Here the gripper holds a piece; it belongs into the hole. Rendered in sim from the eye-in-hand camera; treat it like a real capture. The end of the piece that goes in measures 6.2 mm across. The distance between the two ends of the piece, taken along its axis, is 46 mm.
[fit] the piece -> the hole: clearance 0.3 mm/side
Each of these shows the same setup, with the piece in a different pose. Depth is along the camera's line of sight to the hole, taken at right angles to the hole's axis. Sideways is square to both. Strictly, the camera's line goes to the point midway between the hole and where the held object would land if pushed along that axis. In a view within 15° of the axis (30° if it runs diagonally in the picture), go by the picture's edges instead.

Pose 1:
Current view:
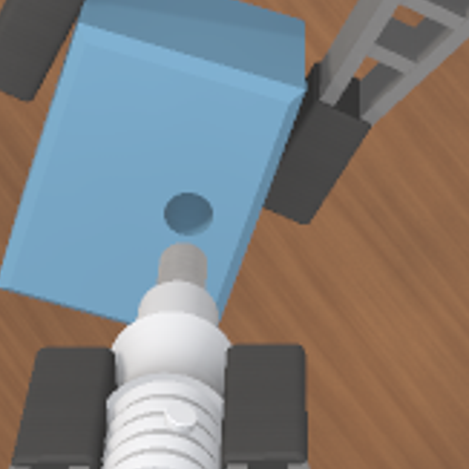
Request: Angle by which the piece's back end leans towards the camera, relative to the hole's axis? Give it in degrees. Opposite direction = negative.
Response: 0
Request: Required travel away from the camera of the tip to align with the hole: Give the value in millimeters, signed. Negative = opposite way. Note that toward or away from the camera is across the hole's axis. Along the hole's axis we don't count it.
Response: 0.0
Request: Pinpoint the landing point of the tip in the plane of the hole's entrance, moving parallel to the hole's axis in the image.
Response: [188, 214]

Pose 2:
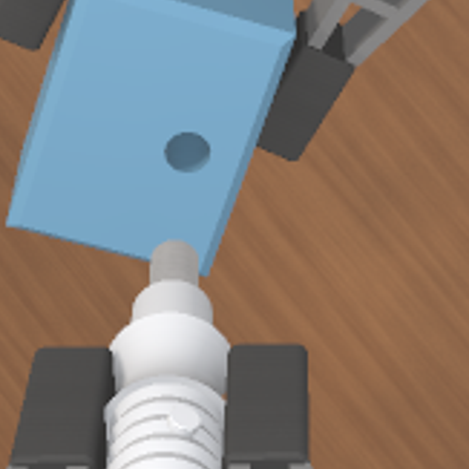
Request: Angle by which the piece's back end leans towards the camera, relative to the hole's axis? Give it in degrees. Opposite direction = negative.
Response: 0
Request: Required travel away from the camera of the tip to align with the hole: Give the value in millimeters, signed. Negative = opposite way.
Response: 1.2
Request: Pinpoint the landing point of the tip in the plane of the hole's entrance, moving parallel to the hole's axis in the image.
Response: [179, 145]

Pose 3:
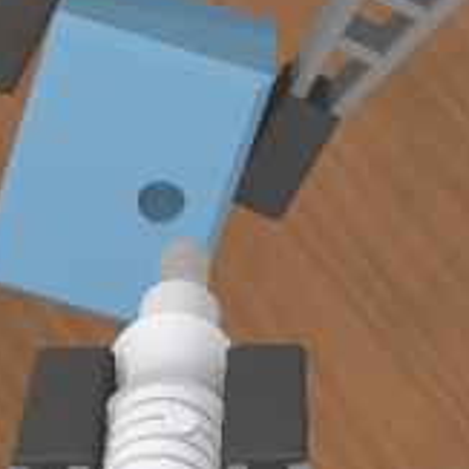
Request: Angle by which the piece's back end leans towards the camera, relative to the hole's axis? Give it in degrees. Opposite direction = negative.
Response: -6
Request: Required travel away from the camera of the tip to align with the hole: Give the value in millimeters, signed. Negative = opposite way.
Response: 1.5
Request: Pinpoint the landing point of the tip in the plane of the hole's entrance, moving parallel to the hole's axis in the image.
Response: [193, 197]

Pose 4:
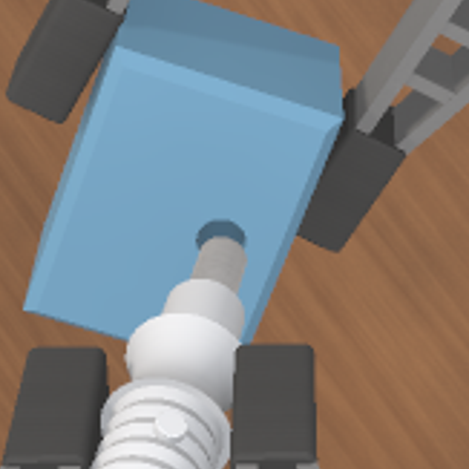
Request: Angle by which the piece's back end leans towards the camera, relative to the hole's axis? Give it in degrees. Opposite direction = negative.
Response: -4
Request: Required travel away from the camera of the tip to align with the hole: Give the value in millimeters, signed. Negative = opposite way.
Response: 3.4
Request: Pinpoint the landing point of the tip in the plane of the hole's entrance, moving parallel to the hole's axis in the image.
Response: [226, 219]

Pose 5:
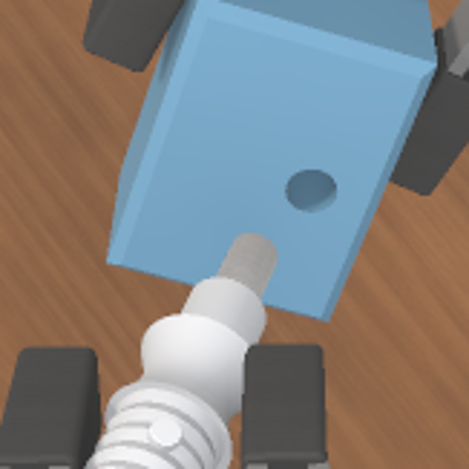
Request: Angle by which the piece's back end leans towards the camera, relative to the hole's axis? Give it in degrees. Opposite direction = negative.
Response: -2
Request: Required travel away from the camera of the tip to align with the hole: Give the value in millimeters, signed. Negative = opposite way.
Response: -5.4
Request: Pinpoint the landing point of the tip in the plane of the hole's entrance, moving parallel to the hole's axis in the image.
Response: [256, 225]

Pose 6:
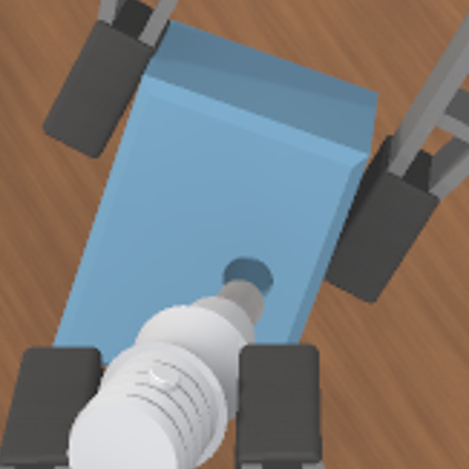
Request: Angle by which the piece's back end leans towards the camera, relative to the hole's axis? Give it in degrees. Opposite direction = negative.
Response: 6
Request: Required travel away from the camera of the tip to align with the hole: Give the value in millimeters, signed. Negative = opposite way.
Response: 0.0
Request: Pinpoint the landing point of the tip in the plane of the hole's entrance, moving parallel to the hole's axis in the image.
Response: [247, 280]

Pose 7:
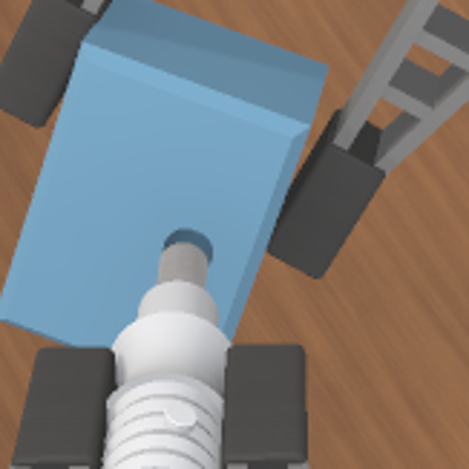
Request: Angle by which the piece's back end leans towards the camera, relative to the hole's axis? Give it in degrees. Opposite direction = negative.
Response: -3
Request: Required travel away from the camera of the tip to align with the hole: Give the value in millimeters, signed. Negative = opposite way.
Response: 0.1
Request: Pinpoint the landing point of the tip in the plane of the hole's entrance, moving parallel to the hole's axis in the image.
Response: [188, 251]
